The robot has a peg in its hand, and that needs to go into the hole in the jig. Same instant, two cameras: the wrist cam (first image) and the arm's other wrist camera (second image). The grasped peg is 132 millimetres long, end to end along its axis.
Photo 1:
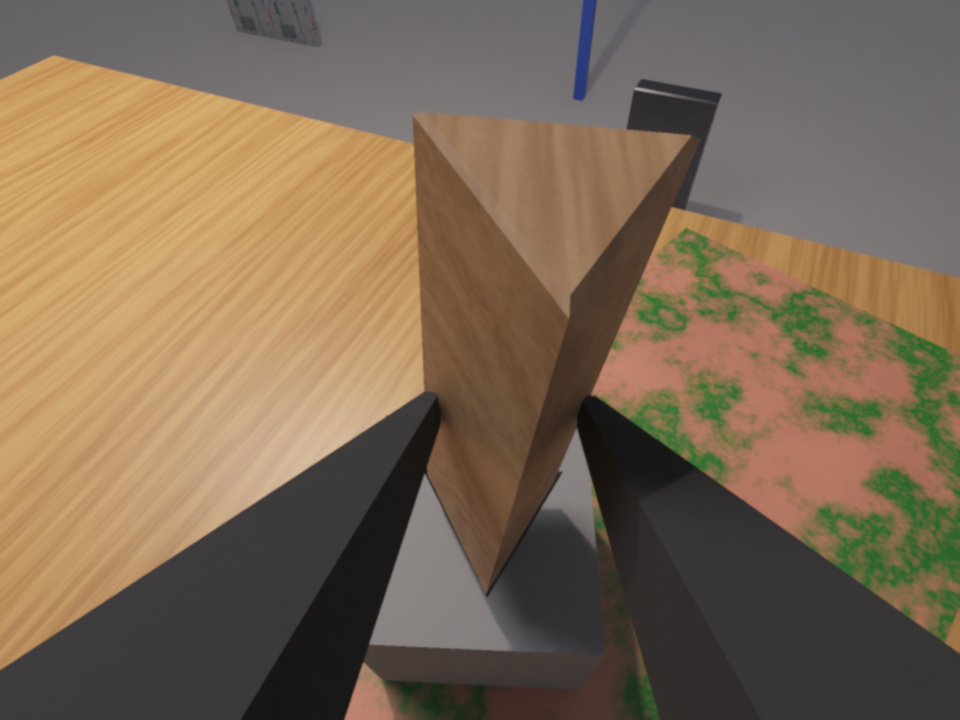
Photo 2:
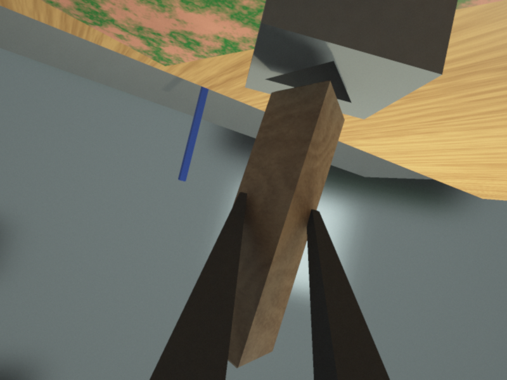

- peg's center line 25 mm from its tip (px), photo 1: [495, 485]
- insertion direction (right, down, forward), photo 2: [0.23, -0.97, 0.06]
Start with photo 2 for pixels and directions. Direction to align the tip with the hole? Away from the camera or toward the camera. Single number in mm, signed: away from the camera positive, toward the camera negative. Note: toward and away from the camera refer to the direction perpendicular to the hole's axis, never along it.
6.7
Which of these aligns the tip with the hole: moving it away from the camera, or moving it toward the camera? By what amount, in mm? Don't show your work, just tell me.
6.7 mm away
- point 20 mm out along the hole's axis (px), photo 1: [489, 483]
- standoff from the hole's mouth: 10.0 mm
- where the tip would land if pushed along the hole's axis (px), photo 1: [489, 526]
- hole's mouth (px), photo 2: [315, 82]
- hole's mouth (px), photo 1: [490, 508]
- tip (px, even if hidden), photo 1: [488, 515]
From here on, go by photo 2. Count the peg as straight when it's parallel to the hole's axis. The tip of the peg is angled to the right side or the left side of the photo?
It is angled to the right side.
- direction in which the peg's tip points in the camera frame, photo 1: [-0.06, 0.58, 0.81]
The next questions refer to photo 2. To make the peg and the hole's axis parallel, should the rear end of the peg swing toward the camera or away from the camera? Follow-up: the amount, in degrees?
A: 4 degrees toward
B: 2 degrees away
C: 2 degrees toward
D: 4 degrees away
D
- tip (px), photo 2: [315, 96]
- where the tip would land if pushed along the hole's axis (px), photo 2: [319, 78]
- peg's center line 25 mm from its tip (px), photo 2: [300, 141]
